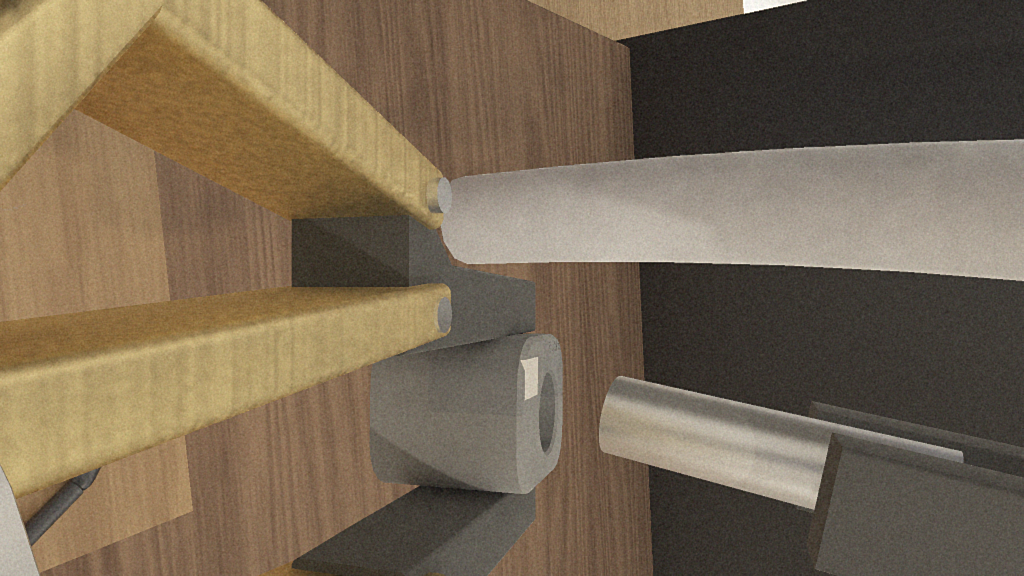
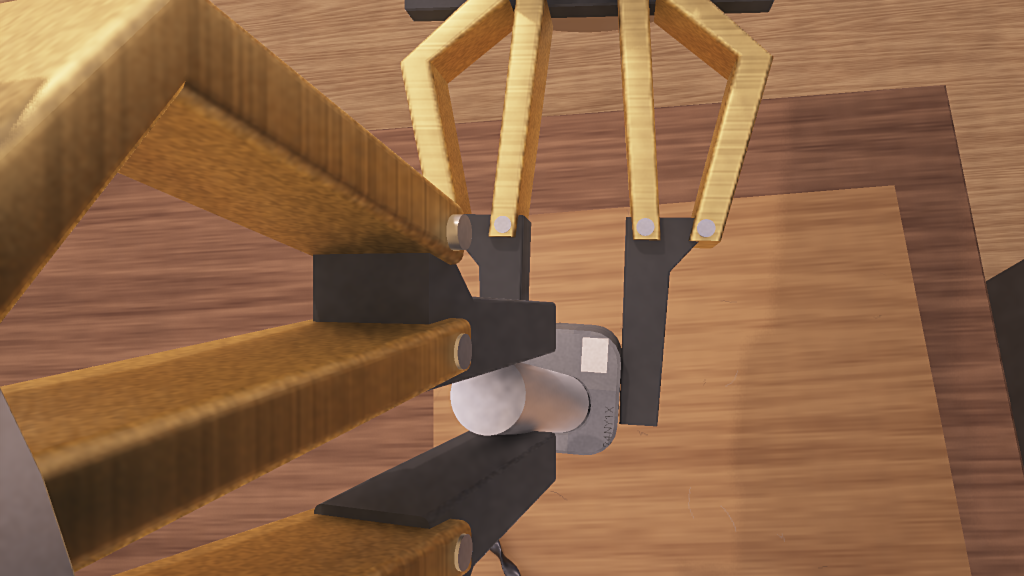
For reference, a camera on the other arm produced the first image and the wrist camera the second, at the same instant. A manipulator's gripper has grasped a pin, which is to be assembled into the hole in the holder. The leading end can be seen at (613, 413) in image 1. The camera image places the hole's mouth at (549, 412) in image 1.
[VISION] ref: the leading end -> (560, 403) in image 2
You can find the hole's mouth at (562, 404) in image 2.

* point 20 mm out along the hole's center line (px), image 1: (659, 417)
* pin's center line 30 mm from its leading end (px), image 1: (791, 458)
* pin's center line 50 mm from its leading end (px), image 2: (491, 395)
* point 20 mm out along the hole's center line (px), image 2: (554, 419)
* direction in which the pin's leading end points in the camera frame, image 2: [0.30, 0.17, 0.94]
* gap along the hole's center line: 12 mm
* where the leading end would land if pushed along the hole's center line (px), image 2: (564, 395)
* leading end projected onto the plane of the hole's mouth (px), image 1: (546, 410)
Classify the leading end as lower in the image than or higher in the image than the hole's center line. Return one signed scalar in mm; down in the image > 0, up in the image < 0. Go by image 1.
0
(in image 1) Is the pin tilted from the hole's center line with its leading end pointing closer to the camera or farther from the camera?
farther
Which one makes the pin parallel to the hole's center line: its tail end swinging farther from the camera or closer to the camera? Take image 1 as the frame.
farther
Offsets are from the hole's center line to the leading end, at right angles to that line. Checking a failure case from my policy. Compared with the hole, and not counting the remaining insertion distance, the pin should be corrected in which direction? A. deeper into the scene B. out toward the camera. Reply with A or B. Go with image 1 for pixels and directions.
A
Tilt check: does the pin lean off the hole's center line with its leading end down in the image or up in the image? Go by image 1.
up
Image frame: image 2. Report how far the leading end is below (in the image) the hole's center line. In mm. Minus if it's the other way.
-2
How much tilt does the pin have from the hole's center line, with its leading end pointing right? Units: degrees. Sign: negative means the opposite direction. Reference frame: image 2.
9
